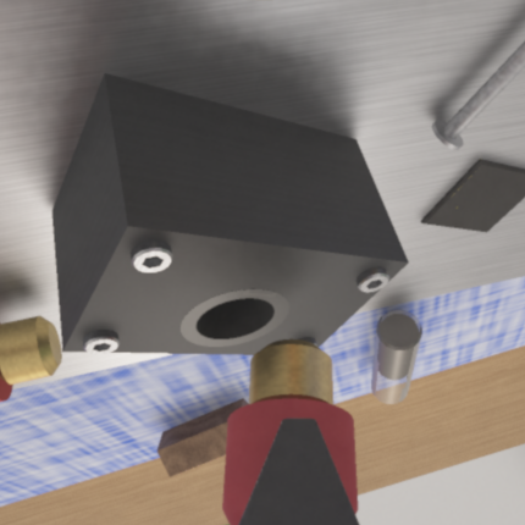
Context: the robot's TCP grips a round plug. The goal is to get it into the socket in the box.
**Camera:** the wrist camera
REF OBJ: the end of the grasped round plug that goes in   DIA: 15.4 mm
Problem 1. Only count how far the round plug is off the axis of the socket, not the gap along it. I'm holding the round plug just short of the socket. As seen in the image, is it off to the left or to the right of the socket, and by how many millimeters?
To the right, 8.8 mm
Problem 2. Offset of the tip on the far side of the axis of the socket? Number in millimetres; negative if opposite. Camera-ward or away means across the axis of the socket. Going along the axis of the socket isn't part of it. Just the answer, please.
-0.1
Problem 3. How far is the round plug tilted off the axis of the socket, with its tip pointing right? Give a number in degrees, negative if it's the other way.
14.7
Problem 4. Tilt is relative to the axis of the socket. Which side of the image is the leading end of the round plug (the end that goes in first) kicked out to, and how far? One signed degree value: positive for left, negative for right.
-14.7°
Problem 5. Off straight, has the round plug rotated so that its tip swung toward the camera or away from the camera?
Away from the camera
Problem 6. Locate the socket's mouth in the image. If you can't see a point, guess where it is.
(235, 319)
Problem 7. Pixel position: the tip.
(291, 352)
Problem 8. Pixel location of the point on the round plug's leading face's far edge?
(293, 364)
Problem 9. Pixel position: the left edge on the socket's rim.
(196, 329)
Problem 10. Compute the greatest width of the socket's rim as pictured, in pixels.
80
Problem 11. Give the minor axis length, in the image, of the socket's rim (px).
38
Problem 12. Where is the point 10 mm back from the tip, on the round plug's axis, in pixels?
(291, 402)
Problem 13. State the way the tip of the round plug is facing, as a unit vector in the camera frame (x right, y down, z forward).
[0.00, -0.83, 0.55]
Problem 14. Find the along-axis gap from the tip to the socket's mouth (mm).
10.0
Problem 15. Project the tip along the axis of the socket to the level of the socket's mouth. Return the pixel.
(278, 307)
